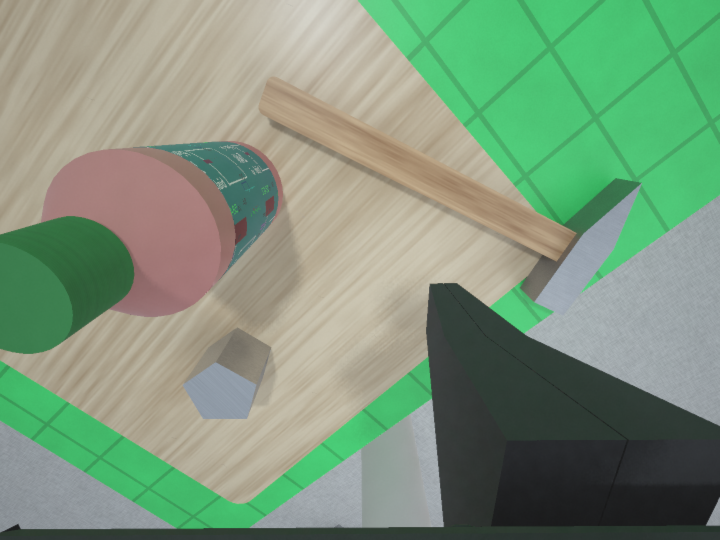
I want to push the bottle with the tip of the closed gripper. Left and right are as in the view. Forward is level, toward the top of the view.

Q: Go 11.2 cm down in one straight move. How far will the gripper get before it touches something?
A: All the way
